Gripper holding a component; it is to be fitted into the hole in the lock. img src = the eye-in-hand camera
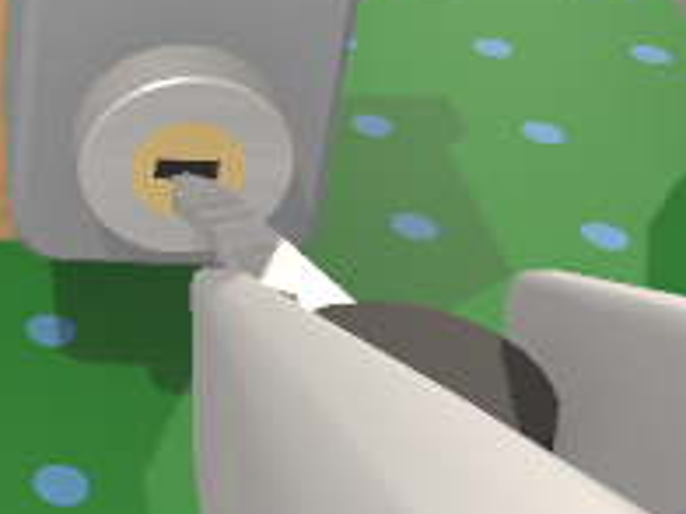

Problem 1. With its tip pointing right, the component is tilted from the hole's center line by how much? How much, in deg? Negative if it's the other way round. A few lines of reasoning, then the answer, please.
Tip at (179, 183)
20 mm back along its center line: (283, 281)
If it were straight, that would be at (210, 309)
The difference has a component of 77.9 px right
At about 11.04 px/mm, that's 77.9 / 11.04 = 7.1 mm
Its tail end leans asin(7.1 / 20) = 21° that way, so its tip points left
Final answer: -21

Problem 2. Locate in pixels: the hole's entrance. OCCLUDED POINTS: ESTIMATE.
(186, 169)

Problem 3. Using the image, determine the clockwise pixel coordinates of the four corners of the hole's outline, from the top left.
(156, 159), (220, 161), (217, 180), (153, 178)

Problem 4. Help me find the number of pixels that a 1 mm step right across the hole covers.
9.6

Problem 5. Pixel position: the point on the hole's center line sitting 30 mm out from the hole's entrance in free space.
(238, 366)

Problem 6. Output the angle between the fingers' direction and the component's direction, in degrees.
27°

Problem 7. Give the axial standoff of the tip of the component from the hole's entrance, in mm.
2.3 mm

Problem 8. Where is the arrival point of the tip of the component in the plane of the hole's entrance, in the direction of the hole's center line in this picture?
(175, 170)

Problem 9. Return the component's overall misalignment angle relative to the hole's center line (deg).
21°
